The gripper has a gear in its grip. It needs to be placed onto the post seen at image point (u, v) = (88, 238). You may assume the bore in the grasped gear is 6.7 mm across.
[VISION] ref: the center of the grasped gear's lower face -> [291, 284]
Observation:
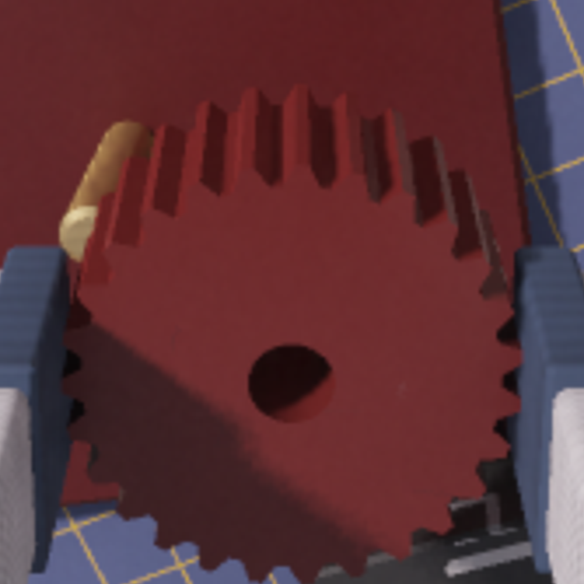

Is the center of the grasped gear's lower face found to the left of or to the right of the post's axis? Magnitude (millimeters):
Right, 18 mm
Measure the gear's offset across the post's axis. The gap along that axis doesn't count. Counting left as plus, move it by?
18 mm
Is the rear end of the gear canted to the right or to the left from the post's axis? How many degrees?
Right, 3.8 degrees
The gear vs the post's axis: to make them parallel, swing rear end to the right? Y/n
No
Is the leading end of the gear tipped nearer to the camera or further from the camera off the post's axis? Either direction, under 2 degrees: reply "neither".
neither
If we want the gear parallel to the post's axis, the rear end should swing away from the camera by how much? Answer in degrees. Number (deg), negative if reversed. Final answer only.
-0.9
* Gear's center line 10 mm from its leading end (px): [291, 332]
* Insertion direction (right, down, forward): [0.06, -0.34, 0.94]
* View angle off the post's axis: 21.6 degrees
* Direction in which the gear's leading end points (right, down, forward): [0.00, -0.38, 0.93]
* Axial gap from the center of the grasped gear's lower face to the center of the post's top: 10 mm
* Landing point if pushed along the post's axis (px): [298, 243]
